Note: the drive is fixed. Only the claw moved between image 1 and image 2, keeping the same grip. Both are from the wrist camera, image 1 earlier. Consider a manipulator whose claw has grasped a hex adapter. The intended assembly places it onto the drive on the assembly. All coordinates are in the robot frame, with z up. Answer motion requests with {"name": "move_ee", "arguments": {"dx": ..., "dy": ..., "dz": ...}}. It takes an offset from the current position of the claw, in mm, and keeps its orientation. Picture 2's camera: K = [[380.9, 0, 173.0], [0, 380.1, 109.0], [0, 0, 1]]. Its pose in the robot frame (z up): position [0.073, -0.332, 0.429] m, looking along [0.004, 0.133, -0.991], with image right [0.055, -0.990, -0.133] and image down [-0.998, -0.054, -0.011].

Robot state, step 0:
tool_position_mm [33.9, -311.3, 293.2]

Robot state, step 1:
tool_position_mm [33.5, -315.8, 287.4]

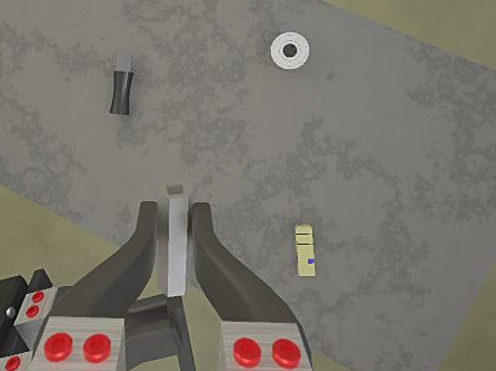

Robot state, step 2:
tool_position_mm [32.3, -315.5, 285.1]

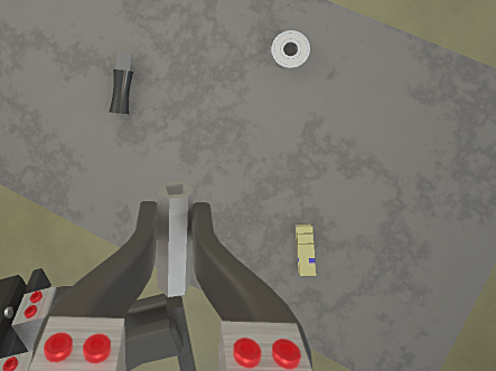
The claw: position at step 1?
[33.5, -315.8, 287.4]
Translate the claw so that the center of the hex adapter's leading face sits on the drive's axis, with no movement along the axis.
{"name": "move_ee", "arguments": {"dx": -0.2, "dy": 1.2, "dz": -0.1}}
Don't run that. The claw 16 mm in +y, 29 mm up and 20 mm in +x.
{"name": "move_ee", "arguments": {"dx": 20.0, "dy": 16.0, "dz": 29.0}}
